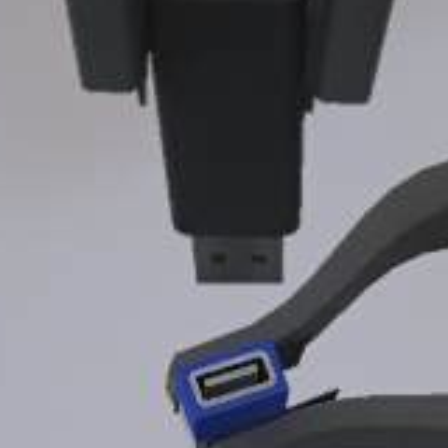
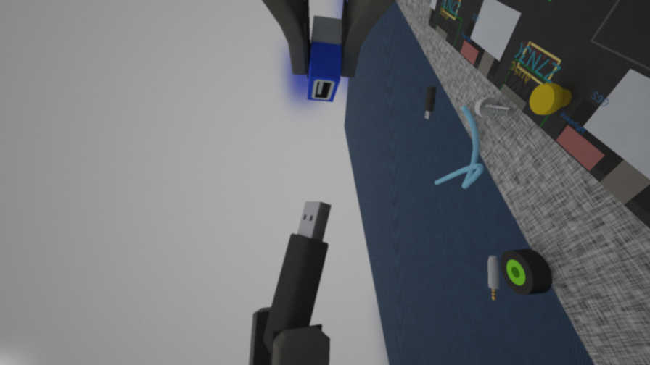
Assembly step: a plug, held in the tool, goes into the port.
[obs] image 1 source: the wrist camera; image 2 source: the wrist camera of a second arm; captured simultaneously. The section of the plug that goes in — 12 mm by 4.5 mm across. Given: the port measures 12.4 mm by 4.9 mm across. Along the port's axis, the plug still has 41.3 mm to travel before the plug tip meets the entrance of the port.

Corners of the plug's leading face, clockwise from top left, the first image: (196, 258), (283, 258), (283, 285), (195, 284)
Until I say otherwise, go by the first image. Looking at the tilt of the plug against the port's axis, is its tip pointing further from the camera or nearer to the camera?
Nearer
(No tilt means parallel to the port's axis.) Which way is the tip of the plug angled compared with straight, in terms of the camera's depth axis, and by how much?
Toward the camera, 11°
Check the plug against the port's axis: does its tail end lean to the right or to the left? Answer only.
Left
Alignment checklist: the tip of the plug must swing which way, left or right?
left
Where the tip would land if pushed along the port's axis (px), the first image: (233, 379)
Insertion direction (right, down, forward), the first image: [-0.07, 0.26, 0.96]
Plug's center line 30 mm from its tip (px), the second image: (294, 293)
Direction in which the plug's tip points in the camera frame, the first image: [-0.01, 0.44, 0.90]
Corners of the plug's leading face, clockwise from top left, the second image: (305, 201), (320, 201), (332, 204), (316, 204)
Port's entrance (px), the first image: (233, 378)
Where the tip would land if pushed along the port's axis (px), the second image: (323, 90)
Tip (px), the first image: (239, 271)
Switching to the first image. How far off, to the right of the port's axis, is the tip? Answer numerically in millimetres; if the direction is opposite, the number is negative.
+0.1
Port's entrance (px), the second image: (322, 90)
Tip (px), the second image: (318, 202)
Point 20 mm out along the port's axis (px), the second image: (320, 142)
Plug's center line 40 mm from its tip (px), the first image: (227, 29)
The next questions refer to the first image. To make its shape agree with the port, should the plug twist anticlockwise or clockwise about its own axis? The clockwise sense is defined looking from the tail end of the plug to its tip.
Anticlockwise
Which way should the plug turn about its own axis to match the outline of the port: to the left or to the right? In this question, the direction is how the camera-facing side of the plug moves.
Right
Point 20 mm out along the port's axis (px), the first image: (235, 332)
